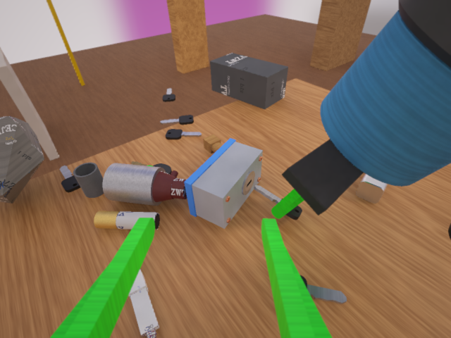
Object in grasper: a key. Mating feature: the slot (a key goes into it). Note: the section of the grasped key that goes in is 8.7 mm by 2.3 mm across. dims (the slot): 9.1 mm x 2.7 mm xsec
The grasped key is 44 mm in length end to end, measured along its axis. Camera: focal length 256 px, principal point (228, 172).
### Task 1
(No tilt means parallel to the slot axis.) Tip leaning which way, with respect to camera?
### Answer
Toward the camera.

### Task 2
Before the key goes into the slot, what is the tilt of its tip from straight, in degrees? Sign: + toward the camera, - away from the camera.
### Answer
+8.1°

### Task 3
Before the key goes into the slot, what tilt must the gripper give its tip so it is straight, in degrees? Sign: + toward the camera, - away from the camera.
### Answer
-8.1°

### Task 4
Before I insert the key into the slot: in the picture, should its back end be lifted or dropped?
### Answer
Lifted

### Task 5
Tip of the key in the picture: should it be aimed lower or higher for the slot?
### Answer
lower

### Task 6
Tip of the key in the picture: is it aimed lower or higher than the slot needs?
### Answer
higher
